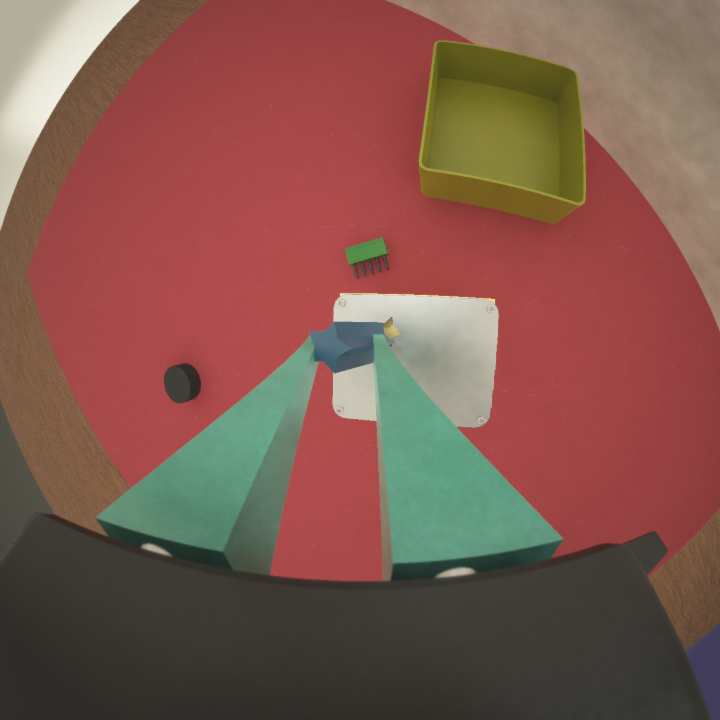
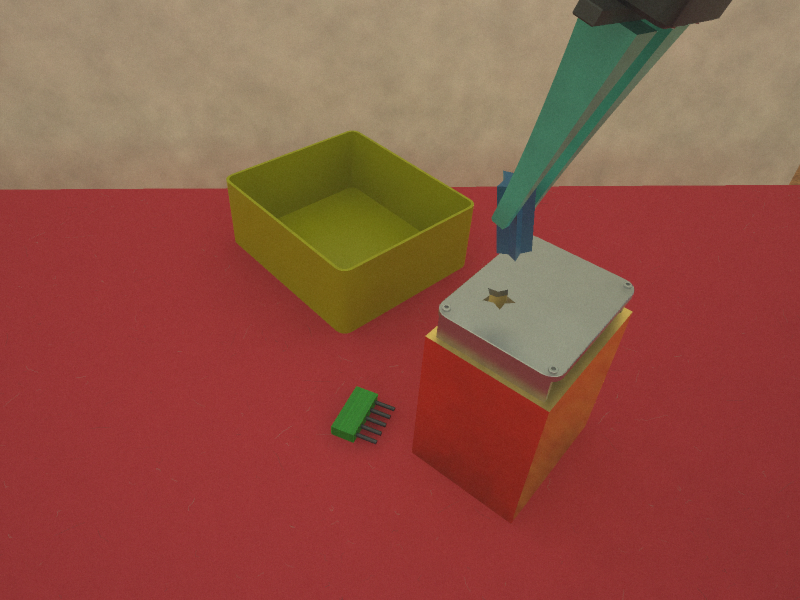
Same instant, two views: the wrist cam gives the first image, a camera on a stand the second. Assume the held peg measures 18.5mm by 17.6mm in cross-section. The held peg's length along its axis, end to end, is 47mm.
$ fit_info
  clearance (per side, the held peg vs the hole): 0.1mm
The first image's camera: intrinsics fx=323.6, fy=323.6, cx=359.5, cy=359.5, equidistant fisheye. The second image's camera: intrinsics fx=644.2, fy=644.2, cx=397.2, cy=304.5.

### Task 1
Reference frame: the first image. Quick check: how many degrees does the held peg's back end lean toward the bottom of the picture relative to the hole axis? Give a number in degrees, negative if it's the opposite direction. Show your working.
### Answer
Tip at (376, 341)
30 mm back along its center line: (348, 344)
If it were straight, that would be at (364, 347)
The difference has a component of 2.5 px toward the top of the picture
At about 2.49 px/mm, that's 2.5 / 2.49 = 1.0 mm
Its back end leans asin(1.0 / 30) = 2° that way, so its tip points toward the bottom of the picture
=> -2

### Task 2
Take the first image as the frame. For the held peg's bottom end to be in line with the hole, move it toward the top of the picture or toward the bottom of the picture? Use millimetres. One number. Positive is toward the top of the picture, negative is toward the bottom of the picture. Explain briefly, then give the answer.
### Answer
Tip at (376, 341), hole at (386, 331)
Gap along the axis ≈ 37.5 mm
Pushed straight in, it lands at (386, 335)
Its miss has a component of 4.0 px toward the bottom of the picture
Scale that way ≈ 1.66 px/mm
Offset = 4.0 / 1.66 = 2.4 mm
=> 2.4

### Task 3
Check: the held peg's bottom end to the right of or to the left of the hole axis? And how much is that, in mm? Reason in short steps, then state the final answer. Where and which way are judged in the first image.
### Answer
Tip at (376, 341), hole at (386, 331)
Gap along the axis ≈ 37.5 mm
Pushed straight in, it lands at (386, 335)
Its miss has a component of 0.3 px to the left
Scale that way ≈ 1.65 px/mm
Offset = 0.3 / 1.65 = 0.2 mm
=> Left, 0.2 mm
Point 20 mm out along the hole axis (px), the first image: (381, 334)
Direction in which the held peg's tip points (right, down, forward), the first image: [0.42, -0.10, 0.90]
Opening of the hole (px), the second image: (498, 297)
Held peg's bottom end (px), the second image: (513, 248)
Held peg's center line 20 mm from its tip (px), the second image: (514, 221)
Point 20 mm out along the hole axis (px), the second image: (504, 271)
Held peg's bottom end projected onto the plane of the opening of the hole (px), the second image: (502, 300)

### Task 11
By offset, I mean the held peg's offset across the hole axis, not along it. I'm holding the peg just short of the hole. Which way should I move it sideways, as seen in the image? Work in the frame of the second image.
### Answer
Left.

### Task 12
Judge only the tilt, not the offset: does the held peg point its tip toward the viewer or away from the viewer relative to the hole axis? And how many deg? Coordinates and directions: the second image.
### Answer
Away, 11°

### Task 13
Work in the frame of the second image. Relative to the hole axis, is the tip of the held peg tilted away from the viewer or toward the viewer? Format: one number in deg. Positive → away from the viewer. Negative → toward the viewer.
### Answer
11

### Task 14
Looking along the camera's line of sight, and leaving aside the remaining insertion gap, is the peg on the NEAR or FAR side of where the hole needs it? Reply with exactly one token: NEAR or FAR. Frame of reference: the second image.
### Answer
NEAR

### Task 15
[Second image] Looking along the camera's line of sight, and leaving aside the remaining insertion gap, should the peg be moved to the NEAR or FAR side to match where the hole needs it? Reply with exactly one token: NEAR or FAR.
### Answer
FAR
